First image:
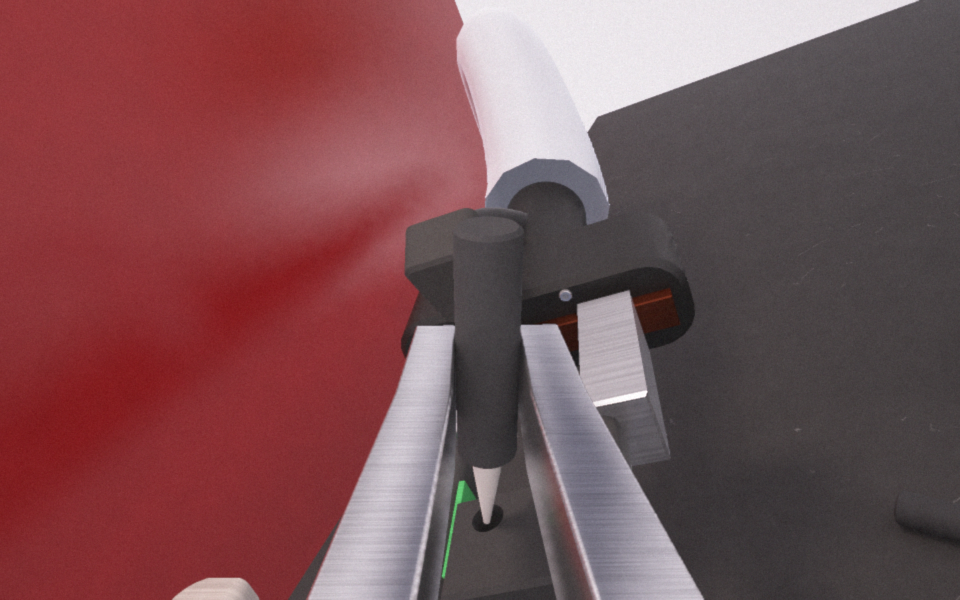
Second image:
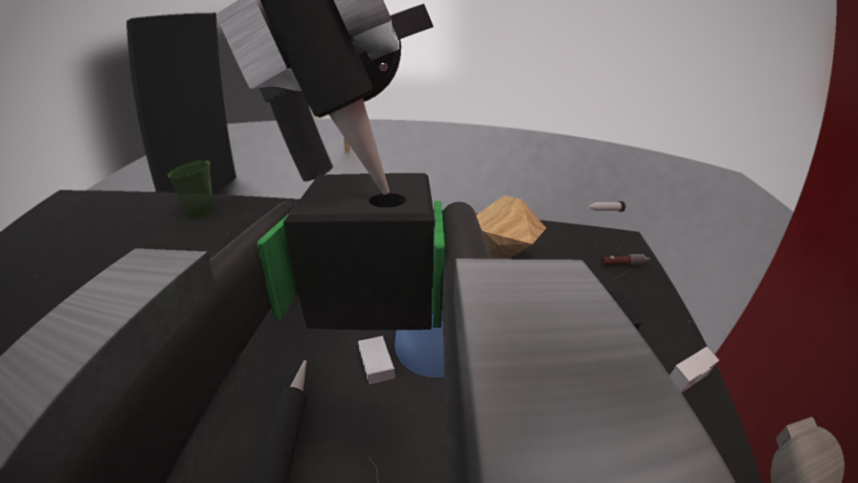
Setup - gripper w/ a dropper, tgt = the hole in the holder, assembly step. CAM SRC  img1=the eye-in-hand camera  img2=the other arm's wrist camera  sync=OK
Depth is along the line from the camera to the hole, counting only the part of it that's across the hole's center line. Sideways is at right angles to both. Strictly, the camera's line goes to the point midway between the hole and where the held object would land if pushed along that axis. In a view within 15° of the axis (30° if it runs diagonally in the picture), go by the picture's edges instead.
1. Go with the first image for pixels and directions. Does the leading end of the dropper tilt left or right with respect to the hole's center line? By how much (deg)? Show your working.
Leading end at (486, 521)
50 mm back along its center line: (487, 362)
If it were straight, that would be at (407, 375)
The difference has a component of 75.0 px right
At about 4.27 px/mm, that's 75.0 / 4.27 = 17.6 mm
Its back end leans asin(17.6 / 50) = 21° that way, so its leading end points left
Final answer: Left, 21 deg
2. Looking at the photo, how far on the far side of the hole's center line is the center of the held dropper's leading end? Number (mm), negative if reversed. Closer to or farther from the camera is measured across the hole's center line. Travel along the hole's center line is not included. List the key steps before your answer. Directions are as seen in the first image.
The first image: leading end at (486, 521), hole at (487, 518)
The second image: leading end at (386, 192), hole at (387, 200)
Let g be the gap along the axis, d the offset away from the first image's camera, and s the offset to the right in the first image
s ≈ -0.6 mm
In the first image it looks -0.6 mm out along the axis: 0.75 g + 0.67 d = -0.6
In the second image it looks 1.8 mm out along the axis: 0.93 g - 0.35 d - 0.14 s = 1.8
Solving: g = 1.1 mm, d = -2.1 mm
Final answer: -2.1
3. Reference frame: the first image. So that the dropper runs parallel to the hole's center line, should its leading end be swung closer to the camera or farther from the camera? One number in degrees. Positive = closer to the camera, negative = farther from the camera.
9
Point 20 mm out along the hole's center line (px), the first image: (459, 464)
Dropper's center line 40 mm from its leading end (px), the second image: (316, 43)
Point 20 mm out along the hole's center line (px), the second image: (385, 118)
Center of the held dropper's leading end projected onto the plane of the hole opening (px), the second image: (386, 196)
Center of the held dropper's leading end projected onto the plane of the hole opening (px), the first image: (488, 524)
